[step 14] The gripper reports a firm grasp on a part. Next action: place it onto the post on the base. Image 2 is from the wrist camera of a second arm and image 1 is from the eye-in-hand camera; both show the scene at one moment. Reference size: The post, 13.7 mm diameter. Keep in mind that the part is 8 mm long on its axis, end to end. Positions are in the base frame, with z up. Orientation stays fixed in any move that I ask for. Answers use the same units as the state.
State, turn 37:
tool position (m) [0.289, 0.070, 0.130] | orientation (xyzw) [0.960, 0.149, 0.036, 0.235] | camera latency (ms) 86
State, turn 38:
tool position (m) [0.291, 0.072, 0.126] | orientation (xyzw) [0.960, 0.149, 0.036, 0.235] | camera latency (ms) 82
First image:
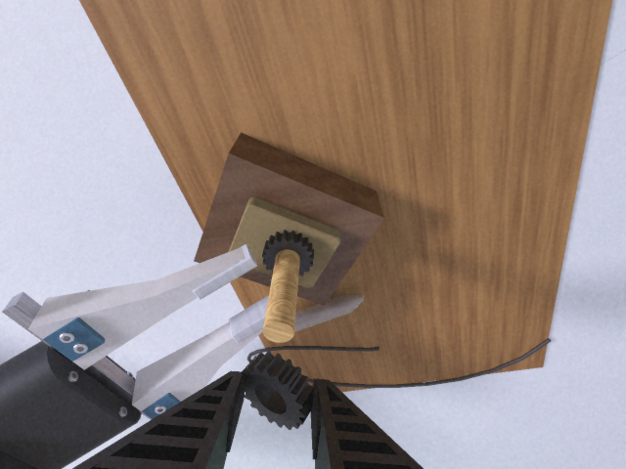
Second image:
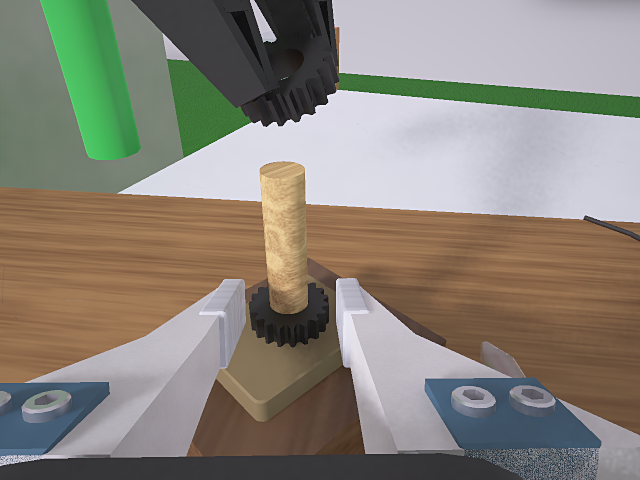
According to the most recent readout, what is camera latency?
82 ms
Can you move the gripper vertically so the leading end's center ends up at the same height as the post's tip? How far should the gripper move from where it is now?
[0.000, 0.000, -0.022]
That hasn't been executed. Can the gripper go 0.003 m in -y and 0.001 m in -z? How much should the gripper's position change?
[0.000, -0.003, -0.001]
